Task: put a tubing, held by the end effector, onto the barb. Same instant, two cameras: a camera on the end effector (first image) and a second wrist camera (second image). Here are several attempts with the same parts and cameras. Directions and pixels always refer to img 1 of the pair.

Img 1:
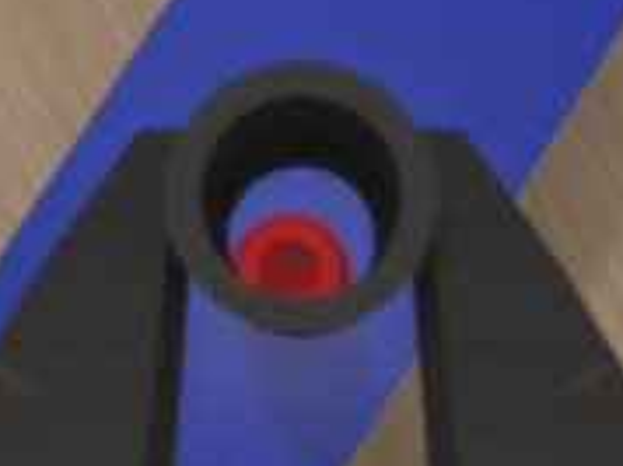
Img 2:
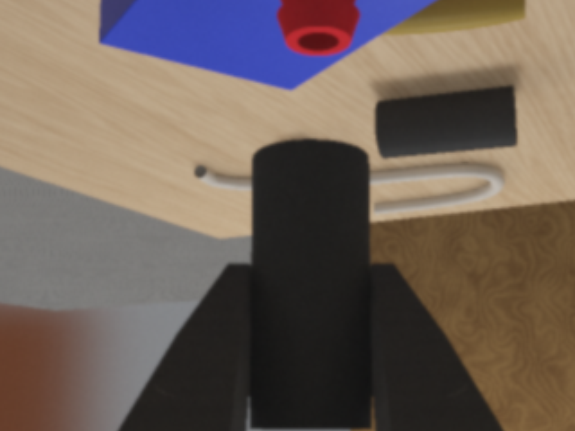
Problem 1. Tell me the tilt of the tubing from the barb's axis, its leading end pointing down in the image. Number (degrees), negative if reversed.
0

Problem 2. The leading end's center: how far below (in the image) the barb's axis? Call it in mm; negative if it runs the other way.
-2.1

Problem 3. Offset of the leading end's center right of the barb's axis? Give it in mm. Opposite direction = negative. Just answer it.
1.2

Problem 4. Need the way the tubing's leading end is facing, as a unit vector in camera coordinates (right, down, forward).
[0.00, 0.10, 1.00]

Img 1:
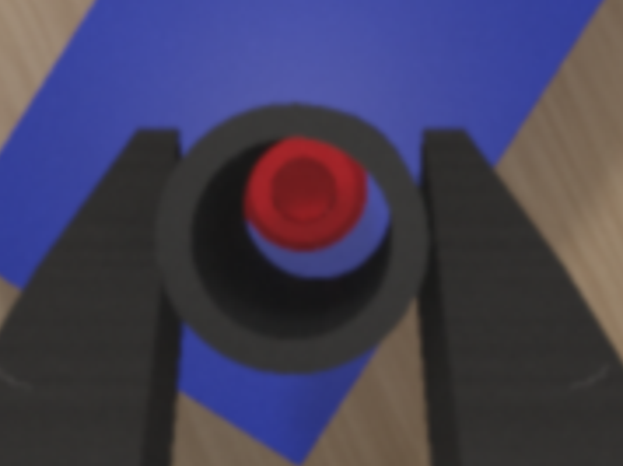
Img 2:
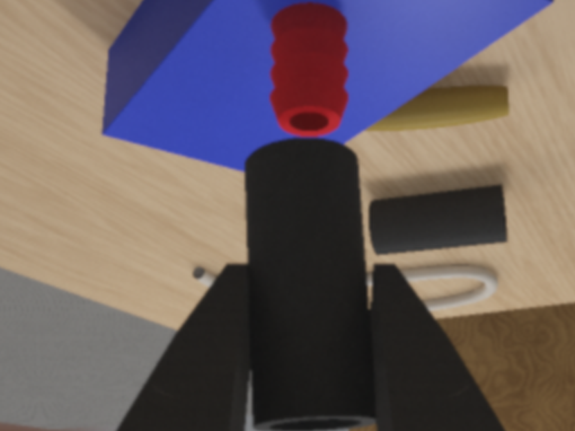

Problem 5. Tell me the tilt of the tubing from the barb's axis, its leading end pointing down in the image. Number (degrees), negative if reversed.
0

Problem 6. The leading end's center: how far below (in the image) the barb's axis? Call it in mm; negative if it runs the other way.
1.1

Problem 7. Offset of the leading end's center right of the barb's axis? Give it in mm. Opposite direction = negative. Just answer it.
1.3

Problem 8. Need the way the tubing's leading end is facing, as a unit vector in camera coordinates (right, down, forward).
[0.05, -0.05, 1.00]

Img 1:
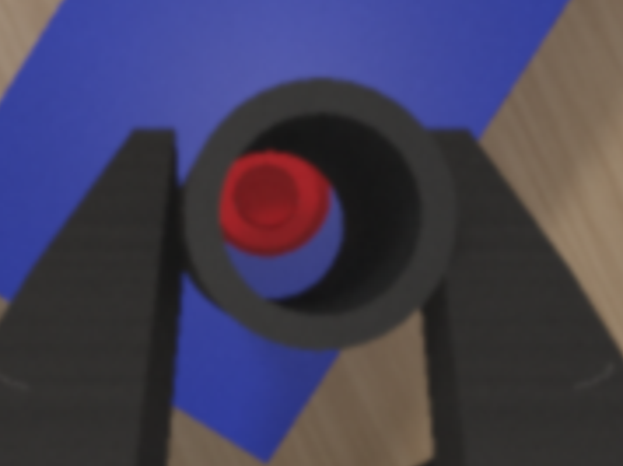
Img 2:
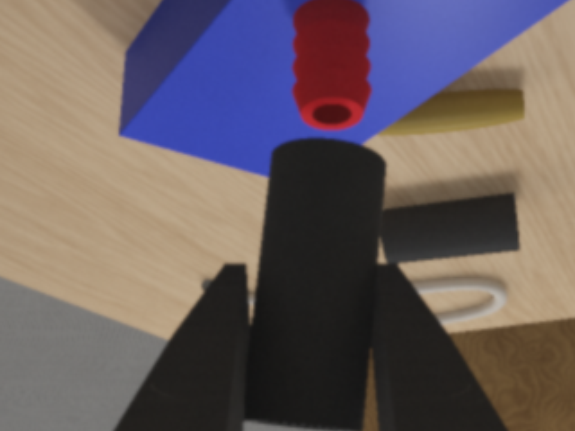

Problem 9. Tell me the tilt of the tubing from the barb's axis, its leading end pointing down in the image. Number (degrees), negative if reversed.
7

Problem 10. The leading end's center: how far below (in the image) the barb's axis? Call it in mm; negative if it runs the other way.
2.0

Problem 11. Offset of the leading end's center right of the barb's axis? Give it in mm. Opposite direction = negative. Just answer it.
0.6

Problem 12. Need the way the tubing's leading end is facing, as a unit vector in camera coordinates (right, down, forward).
[-0.10, 0.03, 0.99]
